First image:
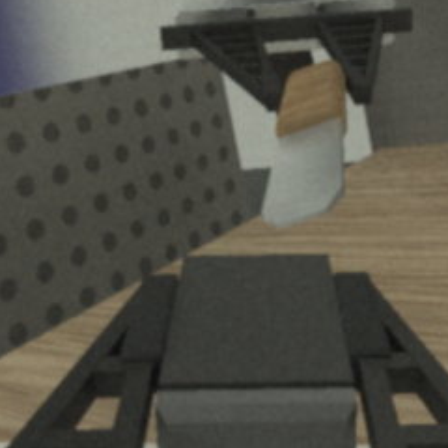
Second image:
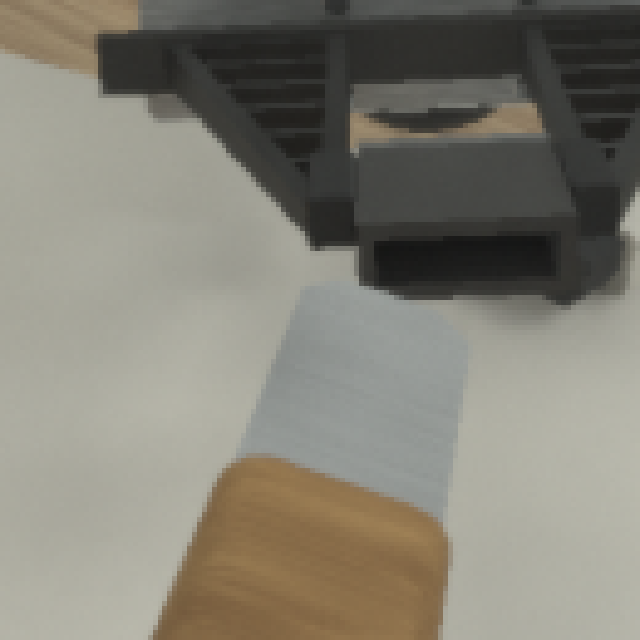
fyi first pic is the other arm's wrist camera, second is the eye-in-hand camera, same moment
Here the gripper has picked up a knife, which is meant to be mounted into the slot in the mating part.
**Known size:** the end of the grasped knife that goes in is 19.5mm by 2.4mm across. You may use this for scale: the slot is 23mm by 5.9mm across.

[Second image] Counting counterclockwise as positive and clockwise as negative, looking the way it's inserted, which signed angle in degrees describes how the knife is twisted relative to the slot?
-21°
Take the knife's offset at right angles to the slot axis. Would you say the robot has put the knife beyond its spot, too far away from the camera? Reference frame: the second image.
No
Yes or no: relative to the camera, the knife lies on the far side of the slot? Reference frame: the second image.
No
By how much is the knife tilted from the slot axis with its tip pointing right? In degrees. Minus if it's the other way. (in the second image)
+6
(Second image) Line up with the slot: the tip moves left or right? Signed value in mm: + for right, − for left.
+9.7
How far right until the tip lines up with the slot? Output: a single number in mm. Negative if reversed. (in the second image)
+9.7
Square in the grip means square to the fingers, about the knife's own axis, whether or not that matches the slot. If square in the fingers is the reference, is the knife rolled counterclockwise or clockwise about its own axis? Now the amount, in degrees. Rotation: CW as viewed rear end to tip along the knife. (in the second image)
18° clockwise
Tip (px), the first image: (301, 219)
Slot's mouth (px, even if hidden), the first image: (256, 278)
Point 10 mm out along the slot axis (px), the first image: (256, 253)
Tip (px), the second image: (390, 300)
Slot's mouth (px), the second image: (467, 259)
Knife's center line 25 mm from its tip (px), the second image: (368, 382)
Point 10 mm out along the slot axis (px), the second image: (472, 285)
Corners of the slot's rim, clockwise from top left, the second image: (374, 240), (559, 232), (560, 277), (376, 285)
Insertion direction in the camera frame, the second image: [0.03, -0.33, 0.94]
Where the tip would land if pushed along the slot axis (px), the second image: (387, 245)
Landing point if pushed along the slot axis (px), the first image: (307, 267)
